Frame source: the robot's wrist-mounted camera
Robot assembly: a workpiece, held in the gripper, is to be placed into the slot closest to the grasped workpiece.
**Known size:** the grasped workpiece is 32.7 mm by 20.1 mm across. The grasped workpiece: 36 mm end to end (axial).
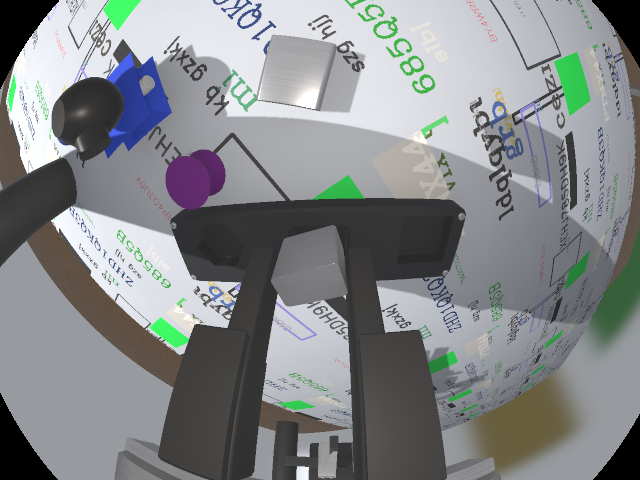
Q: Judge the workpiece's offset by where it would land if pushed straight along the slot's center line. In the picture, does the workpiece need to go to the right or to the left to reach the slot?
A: It needs to go to the right.
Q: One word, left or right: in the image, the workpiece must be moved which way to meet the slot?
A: right
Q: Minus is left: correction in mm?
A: 4 mm
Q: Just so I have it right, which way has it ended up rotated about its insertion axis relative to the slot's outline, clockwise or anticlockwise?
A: Anticlockwise
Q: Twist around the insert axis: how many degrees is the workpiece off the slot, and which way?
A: 15°, counterclockwise
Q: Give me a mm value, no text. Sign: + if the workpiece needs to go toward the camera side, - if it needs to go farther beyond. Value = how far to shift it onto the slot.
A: -2
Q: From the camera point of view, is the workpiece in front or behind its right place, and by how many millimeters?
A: In front, 2 mm
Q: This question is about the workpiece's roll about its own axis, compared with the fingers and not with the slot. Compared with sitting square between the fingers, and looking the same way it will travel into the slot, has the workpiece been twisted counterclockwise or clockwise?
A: counterclockwise
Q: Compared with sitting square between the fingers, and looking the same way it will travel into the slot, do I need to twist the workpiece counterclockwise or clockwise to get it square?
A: clockwise
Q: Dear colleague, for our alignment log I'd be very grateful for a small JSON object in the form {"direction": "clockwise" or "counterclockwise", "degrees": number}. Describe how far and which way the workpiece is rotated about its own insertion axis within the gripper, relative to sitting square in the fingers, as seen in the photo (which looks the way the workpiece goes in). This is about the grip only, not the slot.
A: {"direction": "counterclockwise", "degrees": 17}
